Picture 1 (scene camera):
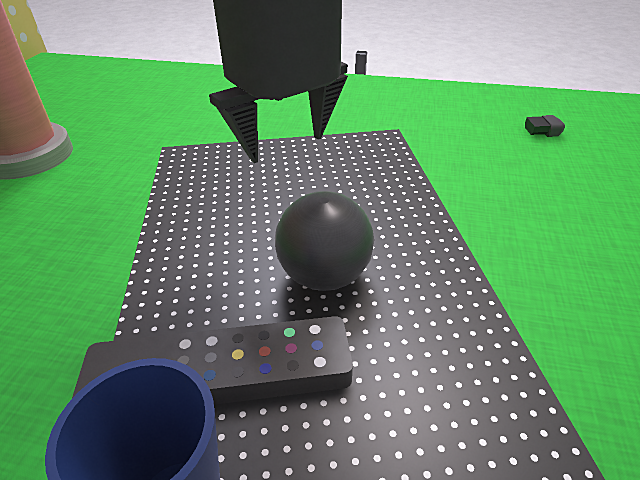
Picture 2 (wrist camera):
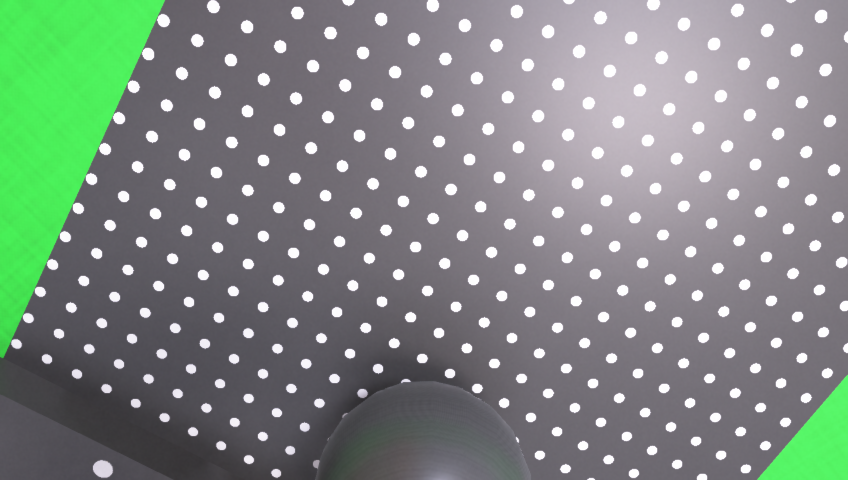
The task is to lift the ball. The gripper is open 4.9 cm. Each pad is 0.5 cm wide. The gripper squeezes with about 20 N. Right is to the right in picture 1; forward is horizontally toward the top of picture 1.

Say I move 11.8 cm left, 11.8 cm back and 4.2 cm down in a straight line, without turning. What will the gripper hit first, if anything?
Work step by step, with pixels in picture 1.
Path of the gripper's tip: (287, 149) to (63, 328)
Height above the table: 9.2 cm to 5.0 cm
Nothing is in the way.
Answer: Nothing
